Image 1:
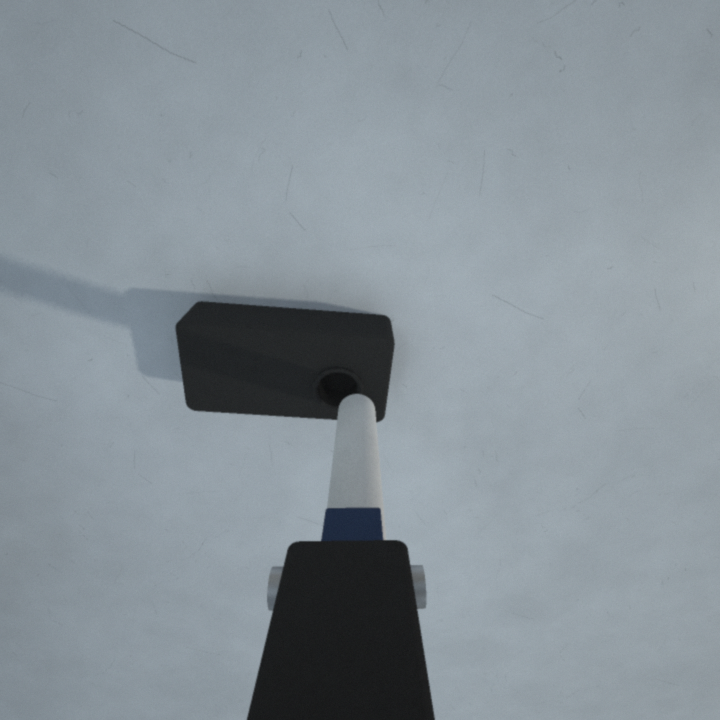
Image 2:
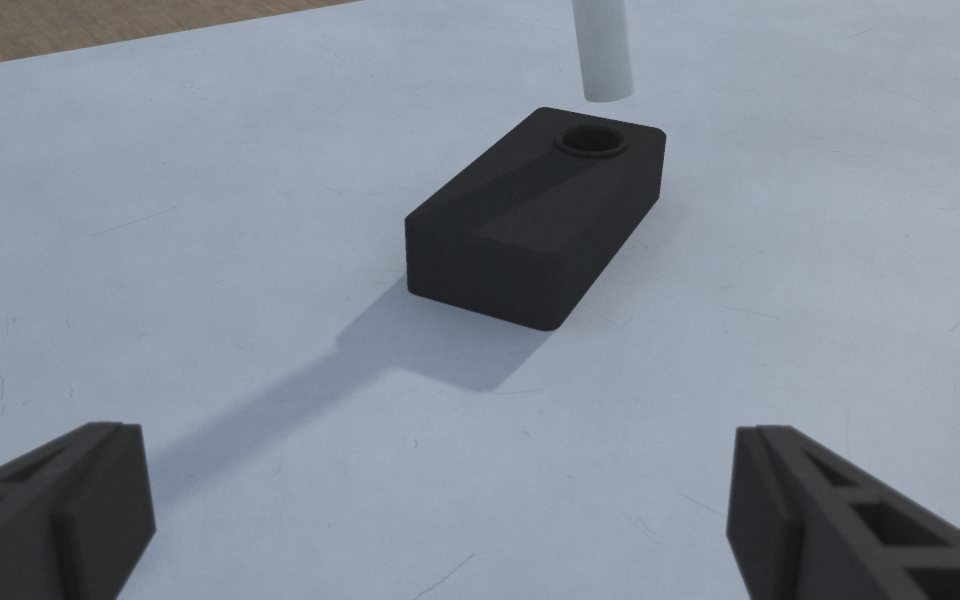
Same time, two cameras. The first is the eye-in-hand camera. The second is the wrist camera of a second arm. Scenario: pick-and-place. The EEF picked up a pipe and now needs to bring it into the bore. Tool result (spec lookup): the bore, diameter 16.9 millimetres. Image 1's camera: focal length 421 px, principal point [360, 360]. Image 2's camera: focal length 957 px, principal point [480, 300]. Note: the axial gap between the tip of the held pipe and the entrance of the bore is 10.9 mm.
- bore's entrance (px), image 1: [337, 391]
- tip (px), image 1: [356, 411]
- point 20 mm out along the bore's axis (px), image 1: [335, 420]
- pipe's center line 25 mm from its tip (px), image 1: [356, 441]
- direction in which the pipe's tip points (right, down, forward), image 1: [0.00, -0.30, 0.96]
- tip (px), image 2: [609, 93]
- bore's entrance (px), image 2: [591, 138]
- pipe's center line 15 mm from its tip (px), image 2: [603, 41]
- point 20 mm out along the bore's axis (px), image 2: [596, 70]
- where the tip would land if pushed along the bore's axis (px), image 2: [606, 129]
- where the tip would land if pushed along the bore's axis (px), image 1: [356, 395]

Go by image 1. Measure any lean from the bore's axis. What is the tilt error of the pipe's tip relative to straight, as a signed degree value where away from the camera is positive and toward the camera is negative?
+11°

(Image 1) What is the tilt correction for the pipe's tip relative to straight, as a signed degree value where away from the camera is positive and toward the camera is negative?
-11°

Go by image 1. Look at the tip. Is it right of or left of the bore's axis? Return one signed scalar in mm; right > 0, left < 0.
8

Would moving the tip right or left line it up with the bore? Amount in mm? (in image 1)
8 mm left

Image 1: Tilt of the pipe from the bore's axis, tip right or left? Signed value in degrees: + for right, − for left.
1

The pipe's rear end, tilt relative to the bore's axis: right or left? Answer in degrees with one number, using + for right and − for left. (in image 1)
-1

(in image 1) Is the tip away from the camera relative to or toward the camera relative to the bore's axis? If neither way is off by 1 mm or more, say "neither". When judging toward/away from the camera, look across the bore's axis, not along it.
away

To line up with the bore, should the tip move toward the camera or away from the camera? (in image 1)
toward

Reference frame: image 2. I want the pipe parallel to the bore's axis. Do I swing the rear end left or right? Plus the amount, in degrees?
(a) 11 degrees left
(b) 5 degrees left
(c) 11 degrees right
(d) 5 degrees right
c

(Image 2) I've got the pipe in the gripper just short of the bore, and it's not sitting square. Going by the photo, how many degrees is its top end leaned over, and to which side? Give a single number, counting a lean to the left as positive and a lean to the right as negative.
11°
